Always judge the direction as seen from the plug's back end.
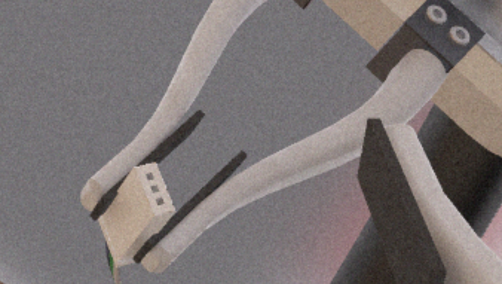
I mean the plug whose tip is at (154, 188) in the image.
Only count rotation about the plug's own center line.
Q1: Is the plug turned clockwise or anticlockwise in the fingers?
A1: Anticlockwise
